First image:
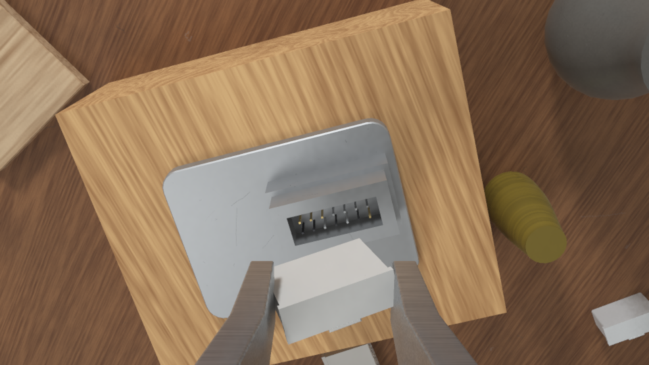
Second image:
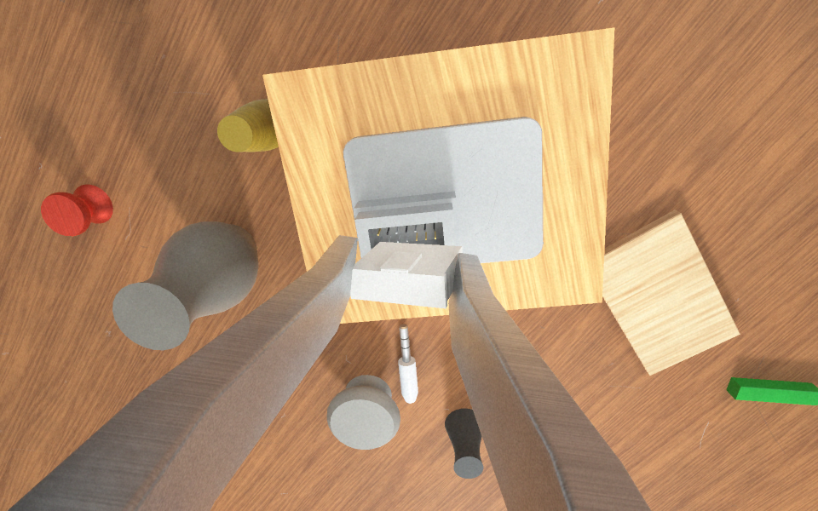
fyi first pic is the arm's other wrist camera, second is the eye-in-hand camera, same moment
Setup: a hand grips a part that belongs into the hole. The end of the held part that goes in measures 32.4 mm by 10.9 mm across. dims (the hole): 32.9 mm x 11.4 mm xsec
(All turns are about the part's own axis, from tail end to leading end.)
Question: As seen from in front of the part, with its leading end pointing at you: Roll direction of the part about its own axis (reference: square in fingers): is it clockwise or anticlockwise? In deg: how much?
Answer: 12.8° clockwise
